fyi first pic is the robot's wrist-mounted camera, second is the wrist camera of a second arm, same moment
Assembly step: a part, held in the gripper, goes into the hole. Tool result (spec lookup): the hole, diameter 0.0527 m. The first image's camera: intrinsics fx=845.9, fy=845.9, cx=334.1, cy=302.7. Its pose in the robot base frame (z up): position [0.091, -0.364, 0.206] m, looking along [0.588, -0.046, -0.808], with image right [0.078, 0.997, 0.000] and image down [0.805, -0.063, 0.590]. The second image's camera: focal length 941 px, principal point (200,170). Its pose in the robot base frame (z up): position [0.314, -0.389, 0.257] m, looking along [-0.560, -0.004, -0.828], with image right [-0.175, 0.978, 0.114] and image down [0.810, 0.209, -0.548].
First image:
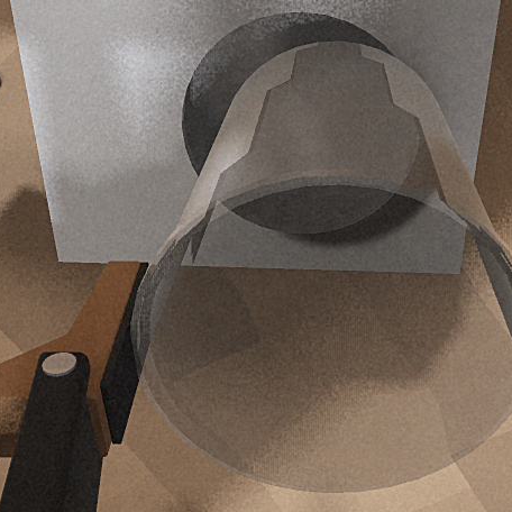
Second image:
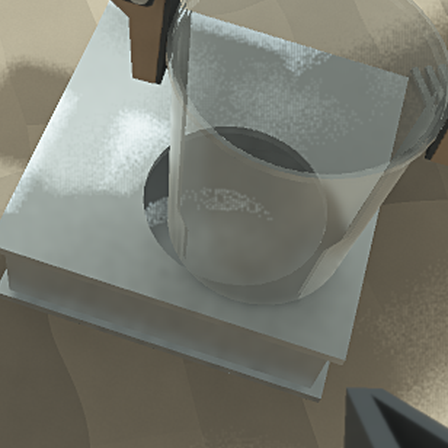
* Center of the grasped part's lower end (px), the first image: (334,152)
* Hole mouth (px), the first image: (301,132)
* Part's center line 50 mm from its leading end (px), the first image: (334,278)
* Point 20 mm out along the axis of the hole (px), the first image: (298,174)
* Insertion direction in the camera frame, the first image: [0.00, -0.59, 0.81]
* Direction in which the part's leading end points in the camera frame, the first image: [0.00, -0.59, 0.81]
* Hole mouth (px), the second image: (236,201)
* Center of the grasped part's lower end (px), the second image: (257,222)
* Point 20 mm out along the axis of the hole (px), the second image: (247,162)
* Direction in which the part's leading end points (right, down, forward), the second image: [-0.11, 0.55, 0.83]
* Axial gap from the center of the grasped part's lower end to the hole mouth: 0 mm
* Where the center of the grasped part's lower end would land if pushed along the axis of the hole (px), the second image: (257,222)
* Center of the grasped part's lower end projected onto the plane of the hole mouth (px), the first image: (334,152)
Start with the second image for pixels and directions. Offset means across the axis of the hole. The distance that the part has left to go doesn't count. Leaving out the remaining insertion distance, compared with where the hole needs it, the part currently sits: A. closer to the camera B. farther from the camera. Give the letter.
A
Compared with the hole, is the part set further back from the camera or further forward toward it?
Further forward
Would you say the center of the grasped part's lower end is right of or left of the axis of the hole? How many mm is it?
Right, 7 mm
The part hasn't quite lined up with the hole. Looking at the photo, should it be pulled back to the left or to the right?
It should be pulled back to the left.
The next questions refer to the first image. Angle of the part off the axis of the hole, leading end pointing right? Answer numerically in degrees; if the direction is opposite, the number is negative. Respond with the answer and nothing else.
0
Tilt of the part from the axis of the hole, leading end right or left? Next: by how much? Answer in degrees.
0°
